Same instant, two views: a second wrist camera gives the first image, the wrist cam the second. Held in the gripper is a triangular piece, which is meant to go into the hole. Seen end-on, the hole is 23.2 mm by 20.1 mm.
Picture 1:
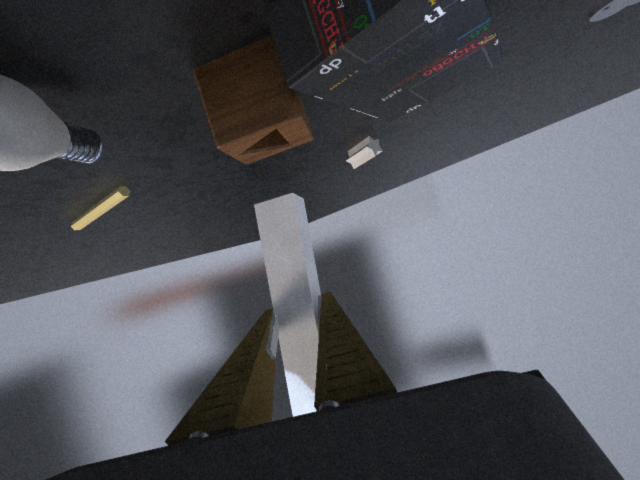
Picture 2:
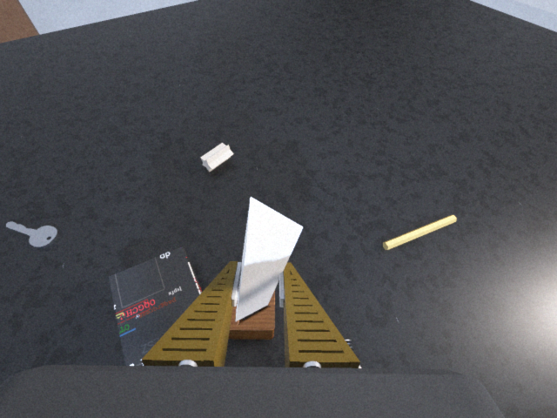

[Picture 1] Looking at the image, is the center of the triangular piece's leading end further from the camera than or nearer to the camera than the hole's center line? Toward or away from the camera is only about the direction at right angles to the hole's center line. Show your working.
Picture 1: tip at [283, 198], hole at [269, 143]
Picture 2: tip at [247, 303], hole at [249, 306]
Let g be the gap along the axis, d the offset away from picture 1's camera, and s the offset to the right in picture 1
s ≈ -1.5 mm
In picture 1 it looks 22.6 mm out along the axis: 0.94 g + 0.34 d = 22.6
In picture 2 it looks 1.9 mm out along the axis: 0.28 g + 0.87 d + 0.42 s = 1.9
Solving: g = 26.0 mm, d = -5.5 mm
Final answer: Nearer
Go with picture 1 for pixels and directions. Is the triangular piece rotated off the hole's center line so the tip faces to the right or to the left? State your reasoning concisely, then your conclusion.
Tip at [283, 198]
50 mm back along its center line: [304, 315]
If it were straight, that would be at [319, 312]
The difference has a component of 14.9 px to the left
At about 2.38 px/mm, that's 14.9 / 2.38 = 6.3 mm
Its back end leans asin(6.3 / 50) = 7° that way, so its tip points to the right
Final answer: Right
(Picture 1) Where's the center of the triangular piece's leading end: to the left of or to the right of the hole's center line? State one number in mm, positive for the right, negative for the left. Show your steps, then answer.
Tip at [283, 198], hole at [269, 143]
Gap along the axis ≈ 26.0 mm
Pushed straight in, it lands at [265, 140]
Its miss has a component of 3.5 px to the left
Scale that way ≈ 2.33 px/mm
Offset = 3.5 / 2.33 = 1.5 mm
Final answer: -1.5
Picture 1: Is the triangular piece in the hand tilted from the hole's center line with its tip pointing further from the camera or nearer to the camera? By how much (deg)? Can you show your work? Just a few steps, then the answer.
If it were straight, the triangular piece would be seen about 80° from end-on
It's seen about 82° from end-on
Its back end leans 82 - 80 = 2° further from the camera, so its tip points nearer to the camera
Final answer: 2 degrees nearer
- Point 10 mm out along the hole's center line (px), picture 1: [276, 165]
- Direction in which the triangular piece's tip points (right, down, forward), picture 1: [-0.18, -0.98, -0.02]
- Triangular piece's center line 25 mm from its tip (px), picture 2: [250, 290]
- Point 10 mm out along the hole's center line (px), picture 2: [248, 302]
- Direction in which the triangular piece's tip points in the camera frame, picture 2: [-0.16, 0.57, 0.81]
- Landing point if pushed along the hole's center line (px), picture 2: [249, 314]
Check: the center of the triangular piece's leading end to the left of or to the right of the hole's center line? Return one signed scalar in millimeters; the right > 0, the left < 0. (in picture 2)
-1.1
